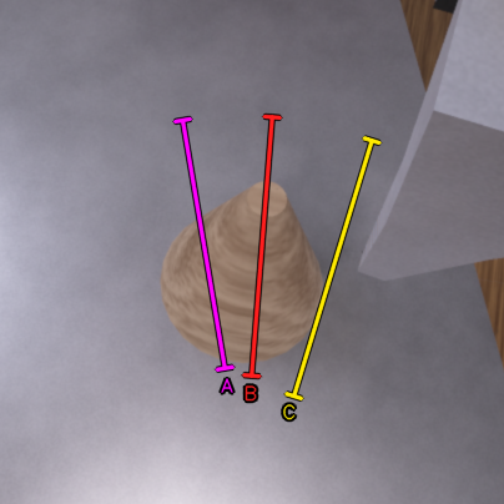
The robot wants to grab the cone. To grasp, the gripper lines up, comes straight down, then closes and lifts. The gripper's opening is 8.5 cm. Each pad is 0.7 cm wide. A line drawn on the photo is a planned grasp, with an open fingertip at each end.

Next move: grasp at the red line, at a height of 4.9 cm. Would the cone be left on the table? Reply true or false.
false
